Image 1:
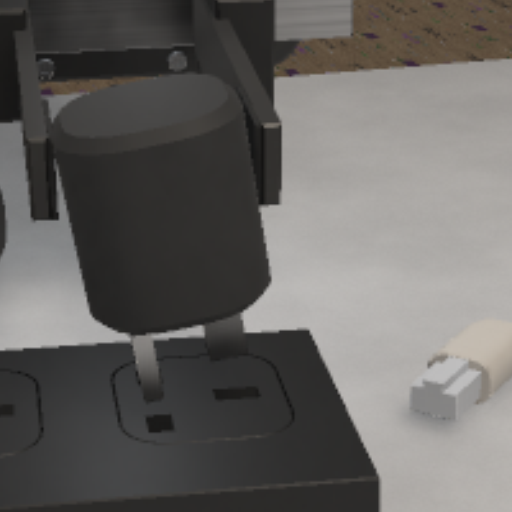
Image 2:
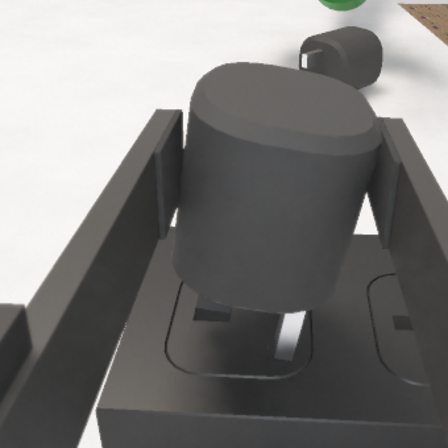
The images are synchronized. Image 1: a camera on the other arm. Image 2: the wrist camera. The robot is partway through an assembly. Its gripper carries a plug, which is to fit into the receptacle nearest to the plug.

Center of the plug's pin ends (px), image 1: (192, 362)
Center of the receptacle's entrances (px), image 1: (200, 396)
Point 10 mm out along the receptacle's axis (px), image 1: (199, 351)
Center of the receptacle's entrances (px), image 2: (242, 315)
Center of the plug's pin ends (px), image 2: (244, 311)
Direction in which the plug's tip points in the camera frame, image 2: [-0.17, 0.85, 0.50]
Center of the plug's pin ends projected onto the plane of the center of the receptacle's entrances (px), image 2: (244, 328)
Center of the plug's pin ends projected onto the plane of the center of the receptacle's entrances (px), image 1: (193, 386)

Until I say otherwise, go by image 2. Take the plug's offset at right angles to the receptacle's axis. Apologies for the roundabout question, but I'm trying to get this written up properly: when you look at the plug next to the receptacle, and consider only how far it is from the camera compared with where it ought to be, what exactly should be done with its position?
Move it farther from the camera

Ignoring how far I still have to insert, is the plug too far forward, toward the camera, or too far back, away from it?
It's too far forward.

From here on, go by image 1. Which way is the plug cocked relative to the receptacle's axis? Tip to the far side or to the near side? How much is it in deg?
1° to the far side
